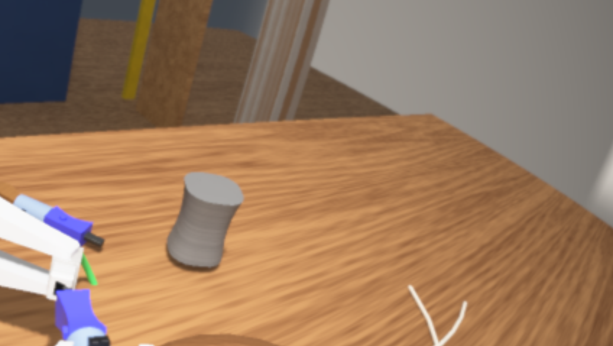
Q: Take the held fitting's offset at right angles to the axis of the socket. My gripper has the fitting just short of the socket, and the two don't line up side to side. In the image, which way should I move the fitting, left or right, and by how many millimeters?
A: Left, 3 mm
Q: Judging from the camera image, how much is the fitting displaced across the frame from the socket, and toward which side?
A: 3 mm toward the right
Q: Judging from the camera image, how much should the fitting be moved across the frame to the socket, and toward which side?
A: 3 mm toward the left
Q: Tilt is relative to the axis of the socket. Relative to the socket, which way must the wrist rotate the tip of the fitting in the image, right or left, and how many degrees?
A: Right, 16 degrees
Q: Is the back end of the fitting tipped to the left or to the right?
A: right
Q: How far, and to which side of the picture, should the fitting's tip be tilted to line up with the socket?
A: 16° to the right
